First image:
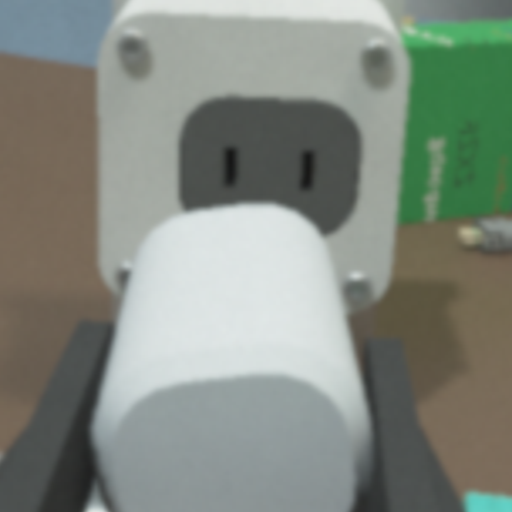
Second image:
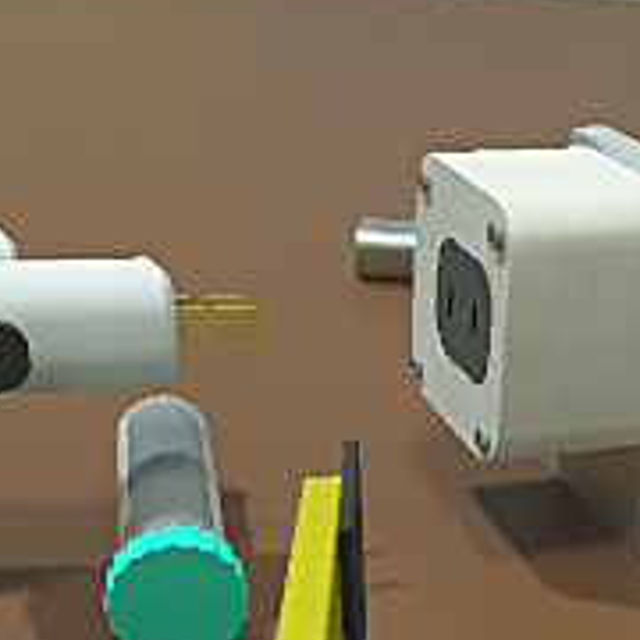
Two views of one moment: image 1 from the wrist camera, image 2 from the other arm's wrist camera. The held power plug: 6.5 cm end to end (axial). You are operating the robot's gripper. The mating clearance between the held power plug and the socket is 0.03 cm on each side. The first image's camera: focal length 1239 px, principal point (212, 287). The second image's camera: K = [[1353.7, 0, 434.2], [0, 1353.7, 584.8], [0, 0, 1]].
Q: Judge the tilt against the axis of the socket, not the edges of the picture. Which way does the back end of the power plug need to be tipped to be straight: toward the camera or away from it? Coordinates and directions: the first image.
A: The back end needs to be tipped away from the camera.
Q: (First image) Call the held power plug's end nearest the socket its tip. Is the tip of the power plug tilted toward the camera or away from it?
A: away
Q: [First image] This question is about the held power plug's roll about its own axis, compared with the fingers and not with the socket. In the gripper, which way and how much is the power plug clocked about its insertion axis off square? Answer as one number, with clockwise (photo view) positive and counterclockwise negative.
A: -10.0°
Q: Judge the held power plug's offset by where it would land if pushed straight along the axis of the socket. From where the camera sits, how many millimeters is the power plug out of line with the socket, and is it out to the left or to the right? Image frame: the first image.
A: 5 mm, to the left
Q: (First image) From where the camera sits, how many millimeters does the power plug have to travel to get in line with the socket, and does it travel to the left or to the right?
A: 5 mm, to the right
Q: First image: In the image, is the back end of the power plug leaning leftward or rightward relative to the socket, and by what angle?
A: Rightward, 1.6°
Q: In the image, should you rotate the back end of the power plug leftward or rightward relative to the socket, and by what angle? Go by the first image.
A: Leftward, 1.6°
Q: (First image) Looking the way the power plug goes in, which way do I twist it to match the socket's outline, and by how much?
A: Clockwise, 9.9°
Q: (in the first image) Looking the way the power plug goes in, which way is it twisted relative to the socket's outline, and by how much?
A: Counterclockwise, 9.9°
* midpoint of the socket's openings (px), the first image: (269, 169)
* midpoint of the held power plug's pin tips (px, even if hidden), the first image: (233, 246)
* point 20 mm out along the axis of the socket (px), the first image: (268, 206)
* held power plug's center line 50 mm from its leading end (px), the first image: (233, 397)
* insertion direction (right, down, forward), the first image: [0.05, -0.37, 0.93]
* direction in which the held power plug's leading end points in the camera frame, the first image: [0.02, -0.33, 0.94]
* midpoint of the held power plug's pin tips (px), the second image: (259, 317)
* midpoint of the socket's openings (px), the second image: (462, 311)
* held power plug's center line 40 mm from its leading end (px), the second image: (38, 326)
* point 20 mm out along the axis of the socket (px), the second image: (363, 318)
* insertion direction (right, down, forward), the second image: [0.94, -0.14, 0.31]
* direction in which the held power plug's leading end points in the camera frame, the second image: [0.93, -0.11, 0.36]
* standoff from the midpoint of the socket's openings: 39 mm
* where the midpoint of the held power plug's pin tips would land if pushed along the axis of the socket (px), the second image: (453, 302)
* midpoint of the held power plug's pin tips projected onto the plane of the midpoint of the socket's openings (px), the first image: (241, 166)
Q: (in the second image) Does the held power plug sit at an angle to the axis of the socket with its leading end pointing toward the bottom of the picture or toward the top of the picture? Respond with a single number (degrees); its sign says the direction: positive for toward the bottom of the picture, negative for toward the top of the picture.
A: 1.9
